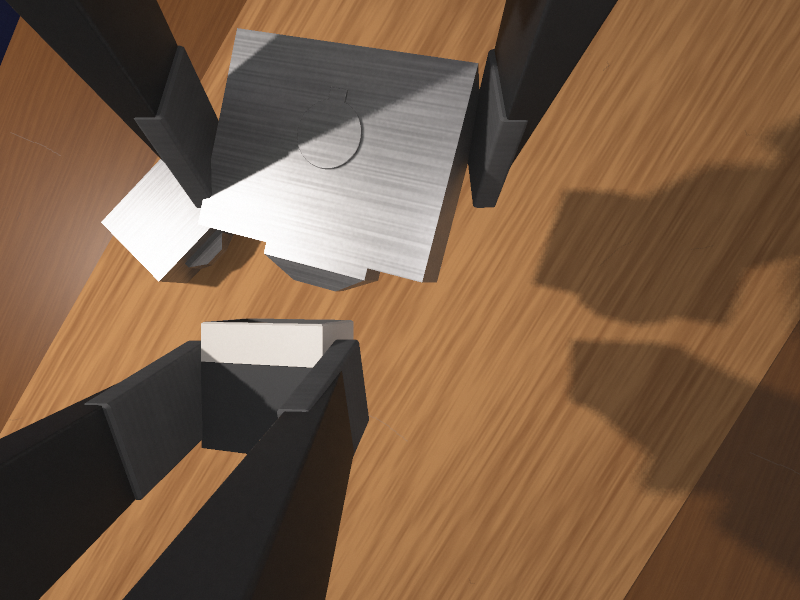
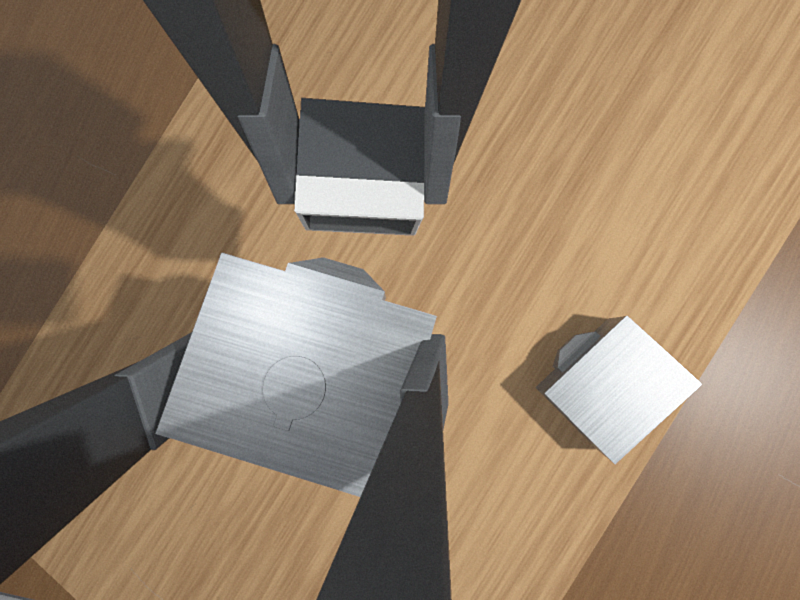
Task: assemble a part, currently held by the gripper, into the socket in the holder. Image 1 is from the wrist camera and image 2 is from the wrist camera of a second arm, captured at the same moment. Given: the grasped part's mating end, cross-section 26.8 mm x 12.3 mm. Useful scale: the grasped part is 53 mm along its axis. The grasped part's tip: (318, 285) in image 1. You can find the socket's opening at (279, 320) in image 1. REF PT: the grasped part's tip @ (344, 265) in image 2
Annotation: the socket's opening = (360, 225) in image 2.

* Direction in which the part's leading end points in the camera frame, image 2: [0.28, -0.95, 0.13]
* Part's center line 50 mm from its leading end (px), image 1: (364, 88)
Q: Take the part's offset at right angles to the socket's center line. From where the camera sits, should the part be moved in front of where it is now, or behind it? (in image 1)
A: in front
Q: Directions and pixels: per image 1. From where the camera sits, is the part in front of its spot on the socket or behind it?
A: behind
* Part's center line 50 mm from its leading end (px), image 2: (287, 442)
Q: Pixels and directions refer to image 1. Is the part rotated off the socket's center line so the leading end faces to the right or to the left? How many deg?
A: Left, 13°
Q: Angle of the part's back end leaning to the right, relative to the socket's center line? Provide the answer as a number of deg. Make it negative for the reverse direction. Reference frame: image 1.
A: 13
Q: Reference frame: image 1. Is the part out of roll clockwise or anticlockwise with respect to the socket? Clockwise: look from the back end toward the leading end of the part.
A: Anticlockwise
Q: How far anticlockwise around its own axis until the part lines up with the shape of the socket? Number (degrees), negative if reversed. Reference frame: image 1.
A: -5
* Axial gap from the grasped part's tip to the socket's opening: 8 mm
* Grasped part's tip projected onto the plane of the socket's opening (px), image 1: (318, 318)
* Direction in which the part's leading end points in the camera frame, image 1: [-0.24, 0.97, 0.09]
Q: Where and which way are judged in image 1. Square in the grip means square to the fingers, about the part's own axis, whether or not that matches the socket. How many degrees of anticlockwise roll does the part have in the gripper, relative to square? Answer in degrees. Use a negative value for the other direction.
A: -15
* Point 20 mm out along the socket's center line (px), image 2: (357, 302)
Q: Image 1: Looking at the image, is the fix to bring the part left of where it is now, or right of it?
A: The fix is to bring it left.
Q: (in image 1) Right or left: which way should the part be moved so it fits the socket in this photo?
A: left
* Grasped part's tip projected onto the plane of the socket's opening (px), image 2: (345, 235)
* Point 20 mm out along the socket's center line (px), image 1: (279, 235)
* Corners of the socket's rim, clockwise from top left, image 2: (302, 214), (416, 220), (410, 234), (309, 229)
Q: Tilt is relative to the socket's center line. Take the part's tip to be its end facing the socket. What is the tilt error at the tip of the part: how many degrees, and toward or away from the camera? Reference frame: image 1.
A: 8° away from the camera
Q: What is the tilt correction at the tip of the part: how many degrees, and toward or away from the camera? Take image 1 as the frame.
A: 8° toward the camera
